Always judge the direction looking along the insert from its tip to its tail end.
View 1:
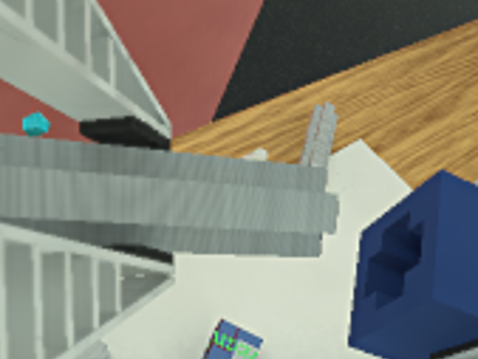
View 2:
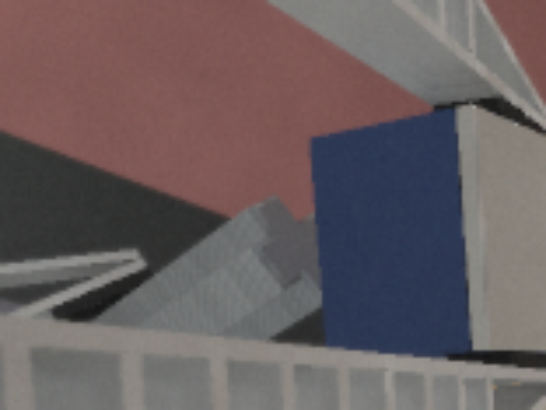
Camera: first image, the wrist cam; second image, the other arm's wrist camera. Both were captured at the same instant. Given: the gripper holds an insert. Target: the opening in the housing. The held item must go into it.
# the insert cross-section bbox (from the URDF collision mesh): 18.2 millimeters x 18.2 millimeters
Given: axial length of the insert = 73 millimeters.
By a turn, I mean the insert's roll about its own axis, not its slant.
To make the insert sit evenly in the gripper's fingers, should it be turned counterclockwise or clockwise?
clockwise

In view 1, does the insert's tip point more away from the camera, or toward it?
away
